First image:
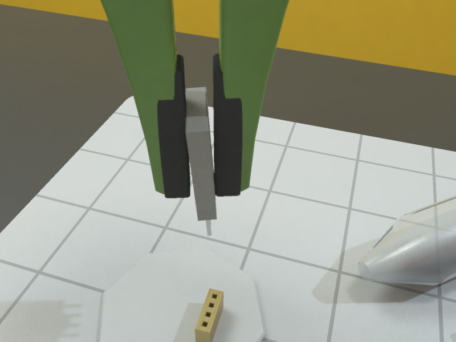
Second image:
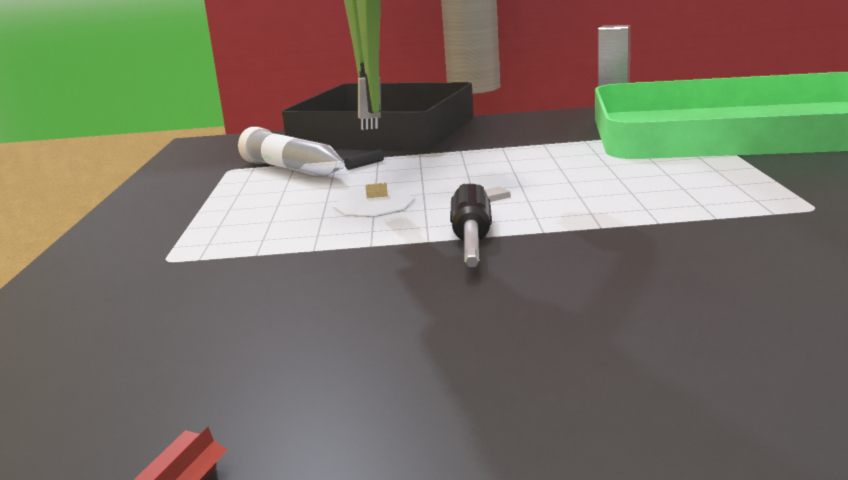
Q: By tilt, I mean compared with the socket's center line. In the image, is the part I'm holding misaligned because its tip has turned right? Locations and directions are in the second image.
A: No
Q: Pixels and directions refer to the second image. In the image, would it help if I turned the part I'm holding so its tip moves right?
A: Yes
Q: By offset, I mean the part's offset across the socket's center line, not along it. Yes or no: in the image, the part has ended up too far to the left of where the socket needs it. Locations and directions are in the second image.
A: Yes
